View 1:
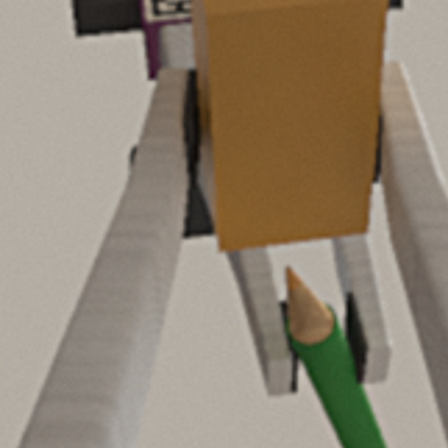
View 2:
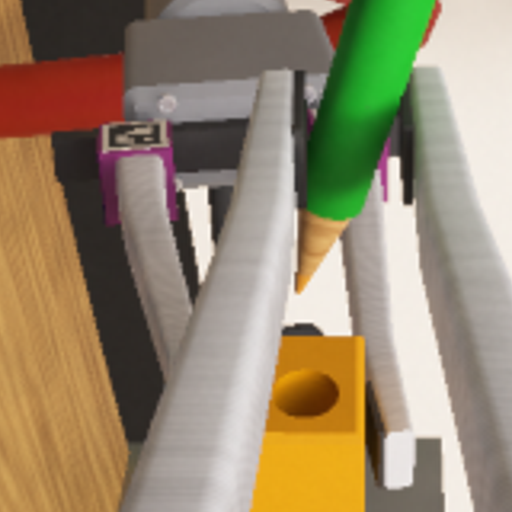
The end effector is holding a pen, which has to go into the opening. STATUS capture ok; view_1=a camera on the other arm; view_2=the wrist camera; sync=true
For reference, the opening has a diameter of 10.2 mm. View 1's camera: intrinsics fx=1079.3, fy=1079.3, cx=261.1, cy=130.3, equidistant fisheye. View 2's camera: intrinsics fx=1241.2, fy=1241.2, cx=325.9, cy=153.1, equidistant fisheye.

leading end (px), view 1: (287, 268)
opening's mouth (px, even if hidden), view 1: (291, 180)
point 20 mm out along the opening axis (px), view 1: (289, 264)
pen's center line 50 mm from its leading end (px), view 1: (343, 397)
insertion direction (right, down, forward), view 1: [-0.01, -0.74, -0.68]
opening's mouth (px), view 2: (305, 393)
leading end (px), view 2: (297, 292)
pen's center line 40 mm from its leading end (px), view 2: (370, 69)
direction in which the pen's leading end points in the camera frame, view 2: [-0.24, 0.75, 0.62]
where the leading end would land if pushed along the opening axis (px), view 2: (302, 387)
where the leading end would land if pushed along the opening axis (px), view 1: (288, 186)
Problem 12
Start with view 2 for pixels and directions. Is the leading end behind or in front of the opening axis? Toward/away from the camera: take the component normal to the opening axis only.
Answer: behind
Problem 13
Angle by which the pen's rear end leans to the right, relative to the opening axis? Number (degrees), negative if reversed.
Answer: 14
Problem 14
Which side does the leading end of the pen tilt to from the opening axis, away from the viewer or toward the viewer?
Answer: away
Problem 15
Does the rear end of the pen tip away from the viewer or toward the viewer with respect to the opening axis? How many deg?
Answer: toward, 5°
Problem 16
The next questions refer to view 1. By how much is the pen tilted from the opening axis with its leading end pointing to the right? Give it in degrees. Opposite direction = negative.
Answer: -14
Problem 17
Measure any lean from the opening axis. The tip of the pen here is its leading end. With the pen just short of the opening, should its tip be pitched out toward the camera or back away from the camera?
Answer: Back away from the camera
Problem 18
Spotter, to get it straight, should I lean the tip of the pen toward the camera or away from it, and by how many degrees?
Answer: Away from the camera, 7°
